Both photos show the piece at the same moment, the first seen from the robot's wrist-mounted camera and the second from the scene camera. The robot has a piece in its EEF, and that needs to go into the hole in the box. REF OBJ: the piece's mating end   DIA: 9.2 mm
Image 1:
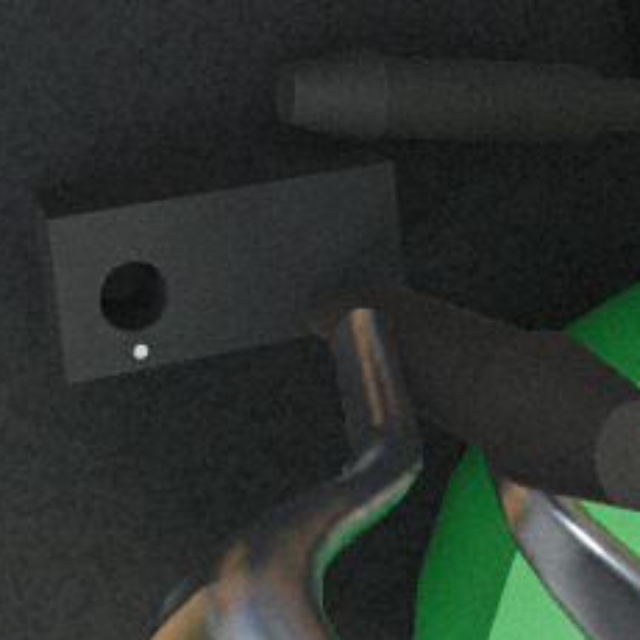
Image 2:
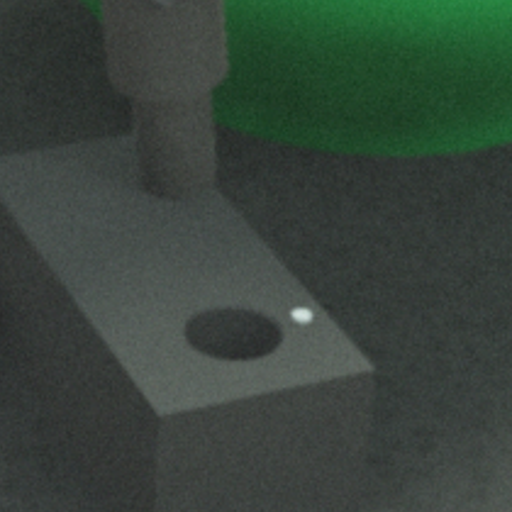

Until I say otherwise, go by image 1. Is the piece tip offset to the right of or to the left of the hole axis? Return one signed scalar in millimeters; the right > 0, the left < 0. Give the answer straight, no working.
31
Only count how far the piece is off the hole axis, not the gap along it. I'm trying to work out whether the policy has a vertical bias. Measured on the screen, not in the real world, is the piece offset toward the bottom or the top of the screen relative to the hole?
Bottom
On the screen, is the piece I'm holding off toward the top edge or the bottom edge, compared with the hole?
bottom
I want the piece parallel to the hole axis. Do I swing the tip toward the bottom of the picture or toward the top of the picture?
Up
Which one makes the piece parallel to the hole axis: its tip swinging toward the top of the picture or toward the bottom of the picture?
Up
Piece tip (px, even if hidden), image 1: (330, 308)
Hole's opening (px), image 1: (134, 296)
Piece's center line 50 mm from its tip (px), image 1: (512, 394)
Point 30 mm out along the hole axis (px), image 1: (187, 373)
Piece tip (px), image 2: (178, 179)
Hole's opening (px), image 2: (232, 331)
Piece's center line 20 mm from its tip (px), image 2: (164, 32)
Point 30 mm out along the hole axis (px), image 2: (250, 87)
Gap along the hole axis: 1 mm
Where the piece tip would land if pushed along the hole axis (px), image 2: (178, 184)
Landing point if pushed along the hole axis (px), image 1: (328, 306)
